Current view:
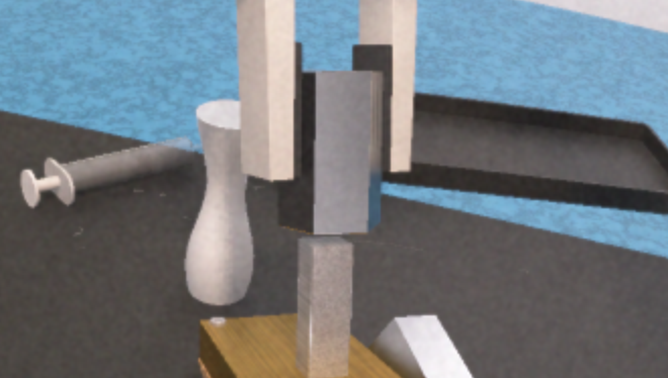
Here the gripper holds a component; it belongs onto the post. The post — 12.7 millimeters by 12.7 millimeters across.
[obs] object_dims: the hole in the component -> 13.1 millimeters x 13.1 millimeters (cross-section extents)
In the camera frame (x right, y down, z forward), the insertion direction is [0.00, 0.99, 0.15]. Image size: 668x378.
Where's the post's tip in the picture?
(325, 241)
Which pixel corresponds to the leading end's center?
(329, 224)
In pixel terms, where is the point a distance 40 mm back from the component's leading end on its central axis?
(332, 88)
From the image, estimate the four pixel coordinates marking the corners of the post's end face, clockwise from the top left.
(298, 238), (338, 235), (354, 245), (312, 247)
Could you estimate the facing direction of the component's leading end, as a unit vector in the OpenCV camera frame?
[0.00, 0.99, 0.15]
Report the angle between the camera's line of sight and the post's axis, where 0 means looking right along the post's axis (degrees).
77°
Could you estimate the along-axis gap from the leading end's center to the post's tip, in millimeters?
3.7 mm
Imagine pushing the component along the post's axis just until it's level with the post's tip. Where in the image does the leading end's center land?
(329, 237)
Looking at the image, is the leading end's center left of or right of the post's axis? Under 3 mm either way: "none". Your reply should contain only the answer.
none
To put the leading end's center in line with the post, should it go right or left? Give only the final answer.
left
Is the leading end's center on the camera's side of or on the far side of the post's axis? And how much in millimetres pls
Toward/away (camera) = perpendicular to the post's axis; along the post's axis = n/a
Can't tell exactly from this view: somewhere between 4.0 mm to the camera's side and 8.0 mm to the far side. A closer look or another angle would help.
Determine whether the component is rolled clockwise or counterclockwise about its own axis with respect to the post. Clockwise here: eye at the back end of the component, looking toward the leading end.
counterclockwise
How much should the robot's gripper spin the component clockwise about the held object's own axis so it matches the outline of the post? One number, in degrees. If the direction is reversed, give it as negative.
23
